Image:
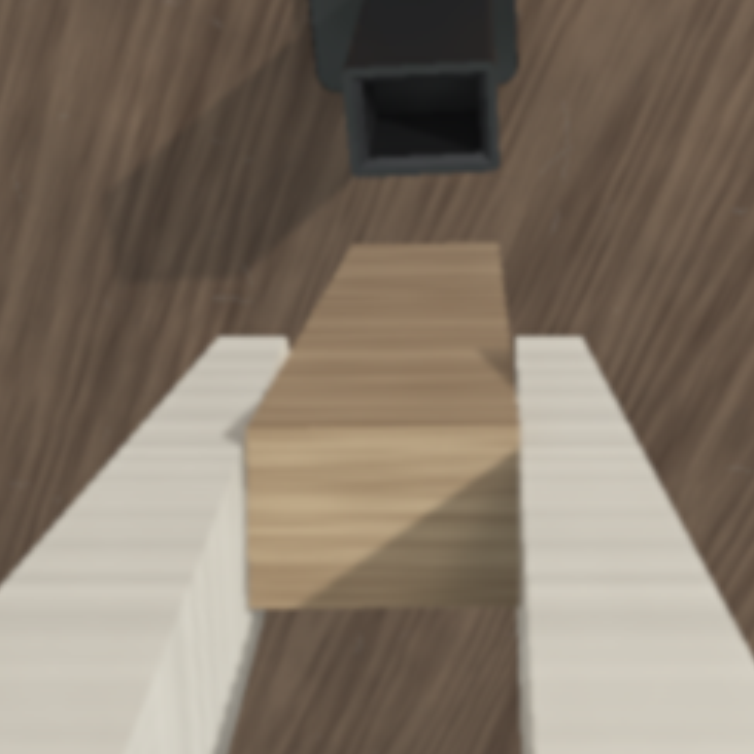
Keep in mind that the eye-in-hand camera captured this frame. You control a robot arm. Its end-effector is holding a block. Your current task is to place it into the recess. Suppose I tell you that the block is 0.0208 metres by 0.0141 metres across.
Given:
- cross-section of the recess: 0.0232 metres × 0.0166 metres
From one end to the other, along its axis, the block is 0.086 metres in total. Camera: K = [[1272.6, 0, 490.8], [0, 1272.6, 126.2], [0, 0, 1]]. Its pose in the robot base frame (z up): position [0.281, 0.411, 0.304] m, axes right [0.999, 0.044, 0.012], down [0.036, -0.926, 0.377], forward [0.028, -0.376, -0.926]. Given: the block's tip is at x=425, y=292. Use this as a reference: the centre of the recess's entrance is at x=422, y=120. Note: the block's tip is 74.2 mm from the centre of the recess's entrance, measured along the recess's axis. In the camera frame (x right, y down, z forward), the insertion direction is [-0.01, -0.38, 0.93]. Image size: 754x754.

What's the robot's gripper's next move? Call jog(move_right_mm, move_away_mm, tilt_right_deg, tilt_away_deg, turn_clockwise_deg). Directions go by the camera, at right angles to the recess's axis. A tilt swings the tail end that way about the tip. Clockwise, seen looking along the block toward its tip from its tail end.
jog(-3.1, 3.6, 2, 18, -3)
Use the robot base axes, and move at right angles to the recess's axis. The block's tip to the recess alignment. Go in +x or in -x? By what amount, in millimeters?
3.3 mm -x
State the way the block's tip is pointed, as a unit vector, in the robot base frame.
[0.01, -0.31, -0.95]
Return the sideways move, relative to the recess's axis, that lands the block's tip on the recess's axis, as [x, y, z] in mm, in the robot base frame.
[-3.3, -3.4, 0.0]
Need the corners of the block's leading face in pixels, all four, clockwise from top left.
x=352, y=243, x=498, y=243, x=498, y=340, x=353, y=341
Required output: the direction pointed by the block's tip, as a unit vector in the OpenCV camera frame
[-0.01, -0.07, 1.00]
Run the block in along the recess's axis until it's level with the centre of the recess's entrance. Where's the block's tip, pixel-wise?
x=439, y=105
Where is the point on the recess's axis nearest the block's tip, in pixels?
x=402, y=312
